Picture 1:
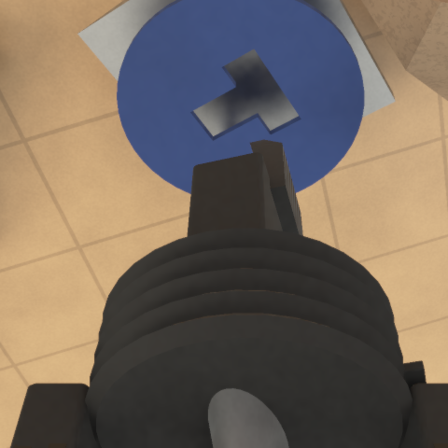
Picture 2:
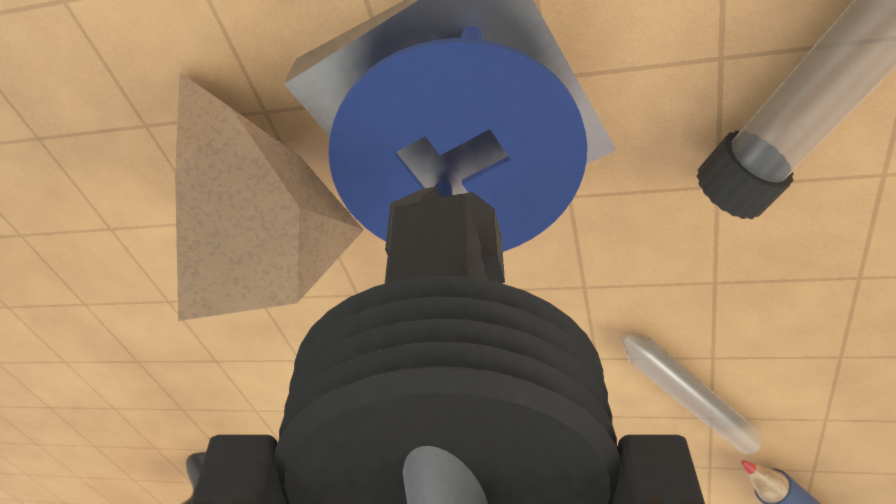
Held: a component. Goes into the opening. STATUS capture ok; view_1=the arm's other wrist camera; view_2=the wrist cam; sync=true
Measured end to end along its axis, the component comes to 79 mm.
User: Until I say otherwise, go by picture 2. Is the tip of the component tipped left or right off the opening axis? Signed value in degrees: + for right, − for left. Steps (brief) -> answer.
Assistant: Tip at [451, 203]
50 mm back along its center line: [449, 391]
If it were straight, that would be at [454, 393]
The difference has a component of 5.3 px left
At about 6.26 px/mm, that's 5.3 / 6.26 = 0.8 mm
Its back end leans asin(0.8 / 50) = 1° that way, so its tip points right
Answer: 1

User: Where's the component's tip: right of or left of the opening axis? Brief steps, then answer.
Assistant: Tip at [451, 203], opening at [459, 166]
Gap along the axis ≈ 18.5 mm
Pushed straight in, it lands at [450, 154]
Its miss has a component of 8.8 px left
Scale that way ≈ 4.29 px/mm
Offset = 8.8 / 4.29 = 2.1 mm
Answer: Left

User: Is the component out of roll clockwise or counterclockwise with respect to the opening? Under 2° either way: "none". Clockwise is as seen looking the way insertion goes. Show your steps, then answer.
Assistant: Across its tip, its midline runs from [428, 207] to [474, 198]
Matched to the opening, that would run from [431, 213] to [471, 193]
So it's rolled about 18° clockwise
Answer: Clockwise

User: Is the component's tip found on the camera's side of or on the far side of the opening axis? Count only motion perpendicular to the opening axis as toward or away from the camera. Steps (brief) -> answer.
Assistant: Picture 2: tip at [451, 203], opening at [459, 166]
Picture 1: tip at [247, 162], opening at [239, 106]
Let g be the gap along the axis, d the offset away from picture 2's camera, and s the offset to the right in picture 2
s ≈ -2.0 mm
In picture 2 it looks 7.8 mm out along the axis: 0.57 g + 0.82 d + 0.01 s = 7.8
In picture 1 it looks 12.3 mm out along the axis: 0.52 g - 0.85 d + 0.06 s = 12.3
Solving: g = 18.5 mm, d = -3.3 mm
Answer: Camera's side

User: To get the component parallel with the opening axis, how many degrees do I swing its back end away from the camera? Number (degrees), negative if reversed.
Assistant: 1

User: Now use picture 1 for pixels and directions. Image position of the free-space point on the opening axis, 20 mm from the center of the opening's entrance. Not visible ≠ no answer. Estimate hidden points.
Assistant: [237, 154]

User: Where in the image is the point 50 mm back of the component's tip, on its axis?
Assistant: [249, 338]

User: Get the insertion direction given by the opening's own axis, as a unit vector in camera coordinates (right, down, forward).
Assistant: [0.01, -0.65, 0.76]

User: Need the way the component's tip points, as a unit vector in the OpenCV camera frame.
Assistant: [-0.01, -0.65, 0.76]

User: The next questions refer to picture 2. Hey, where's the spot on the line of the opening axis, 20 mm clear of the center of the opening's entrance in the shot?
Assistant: [461, 219]

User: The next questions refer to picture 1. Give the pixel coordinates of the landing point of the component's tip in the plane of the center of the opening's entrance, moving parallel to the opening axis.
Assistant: [248, 118]
